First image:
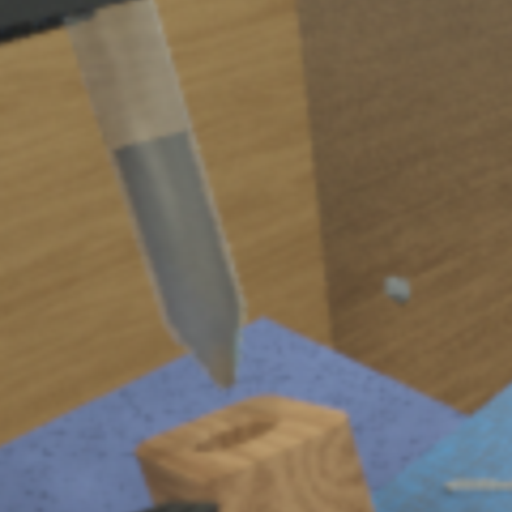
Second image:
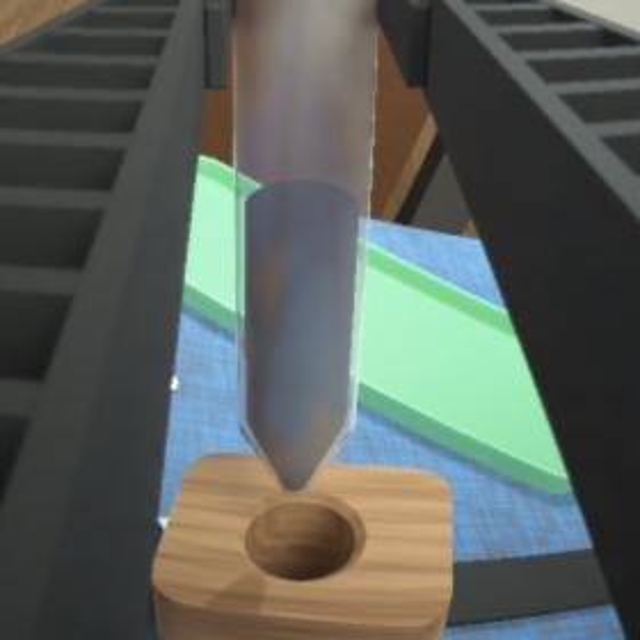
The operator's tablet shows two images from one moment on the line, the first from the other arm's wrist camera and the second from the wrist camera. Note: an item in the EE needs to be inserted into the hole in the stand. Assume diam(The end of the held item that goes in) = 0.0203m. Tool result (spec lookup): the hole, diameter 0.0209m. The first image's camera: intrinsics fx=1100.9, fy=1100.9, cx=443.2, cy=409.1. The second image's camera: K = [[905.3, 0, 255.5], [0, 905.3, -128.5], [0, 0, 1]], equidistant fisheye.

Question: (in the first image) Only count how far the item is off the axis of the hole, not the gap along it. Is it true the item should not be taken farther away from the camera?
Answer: Yes
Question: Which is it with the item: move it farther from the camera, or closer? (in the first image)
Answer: Move it closer to the camera, 3 mm.
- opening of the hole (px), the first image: (234, 432)
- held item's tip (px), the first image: (227, 385)
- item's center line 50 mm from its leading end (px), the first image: (165, 189)
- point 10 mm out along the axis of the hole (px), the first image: (222, 395)
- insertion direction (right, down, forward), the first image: [0.23, 0.92, 0.31]
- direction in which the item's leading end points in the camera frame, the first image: [0.23, 0.92, 0.31]
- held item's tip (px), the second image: (293, 486)
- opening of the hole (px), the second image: (300, 534)
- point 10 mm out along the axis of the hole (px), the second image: (302, 501)
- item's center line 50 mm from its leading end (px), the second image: (300, 271)
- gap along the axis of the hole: 11 mm
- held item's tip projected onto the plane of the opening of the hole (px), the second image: (292, 523)
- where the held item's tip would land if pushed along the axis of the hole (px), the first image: (240, 427)
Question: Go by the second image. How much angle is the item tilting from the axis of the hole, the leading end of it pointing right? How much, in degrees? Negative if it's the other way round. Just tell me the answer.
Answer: 0
